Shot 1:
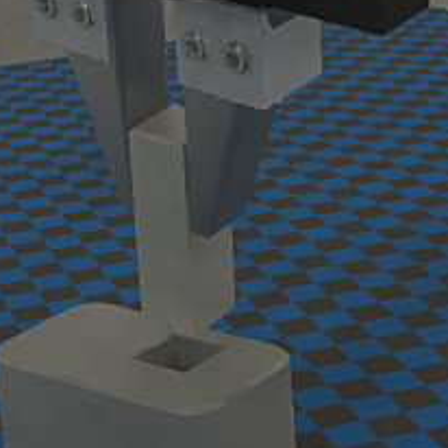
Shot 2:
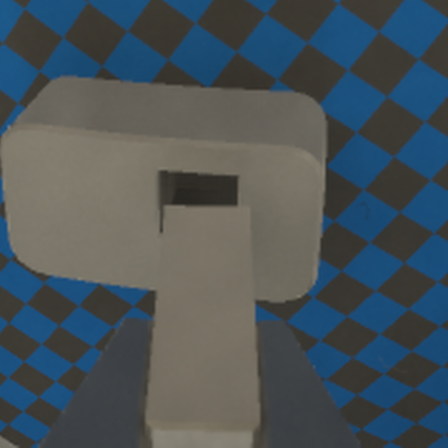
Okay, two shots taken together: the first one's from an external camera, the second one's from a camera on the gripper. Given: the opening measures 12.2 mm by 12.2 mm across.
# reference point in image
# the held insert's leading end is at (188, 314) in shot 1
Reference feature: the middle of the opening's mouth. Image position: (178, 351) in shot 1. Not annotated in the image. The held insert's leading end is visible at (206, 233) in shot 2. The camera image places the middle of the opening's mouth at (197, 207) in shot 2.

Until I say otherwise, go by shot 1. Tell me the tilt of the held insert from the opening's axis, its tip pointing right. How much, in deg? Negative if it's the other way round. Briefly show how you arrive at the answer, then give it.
Tip at (188, 314)
30 mm back along its center line: (180, 168)
If it were straight, that would be at (175, 155)
The difference has a component of 3.2 px right
At about 5.76 px/mm, that's 3.2 / 5.76 = 0.6 mm
Its rear end leans asin(0.6 / 30) = 1° that way, so its tip points left
=> -1
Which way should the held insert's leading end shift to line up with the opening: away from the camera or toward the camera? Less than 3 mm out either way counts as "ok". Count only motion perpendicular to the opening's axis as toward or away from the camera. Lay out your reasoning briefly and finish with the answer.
Shot 1: tip at (188, 314), opening at (178, 351)
Shot 2: tip at (206, 233), opening at (197, 207)
Let g be the gap along the axis, d the offset away from shot 1's camera, and s the offset to the right in shot 1
s ≈ 2.3 mm
In shot 1 it looks 6.5 mm out along the axis: 0.91 g + 0.41 d = 6.5
In shot 2 it looks 2.4 mm across the axis (right is positive): -0.82 d + 0.58 s = 2.4
Solving: g = 7.7 mm, d = -1.3 mm
=> ok
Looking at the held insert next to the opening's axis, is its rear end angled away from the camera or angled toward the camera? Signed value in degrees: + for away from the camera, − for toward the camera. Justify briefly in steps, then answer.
If it were straight, the held insert would be seen about 67° from end-on
It's seen about 56° from end-on
Its rear end leans 67 - 56 = 11° toward the camera, so its tip points away from the camera
=> -11
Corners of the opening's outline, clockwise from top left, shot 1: (131, 357), (174, 333), (225, 346), (184, 371)
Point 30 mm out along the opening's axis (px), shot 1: (165, 195)
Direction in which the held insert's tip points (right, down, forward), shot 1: [0.06, 0.88, 0.47]
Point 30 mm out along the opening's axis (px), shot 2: (157, 331)
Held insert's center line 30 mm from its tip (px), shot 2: (203, 395)
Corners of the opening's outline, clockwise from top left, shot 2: (158, 171), (237, 177), (235, 241), (159, 234)
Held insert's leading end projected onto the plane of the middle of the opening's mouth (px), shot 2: (214, 205)
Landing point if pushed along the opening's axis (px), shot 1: (192, 353)
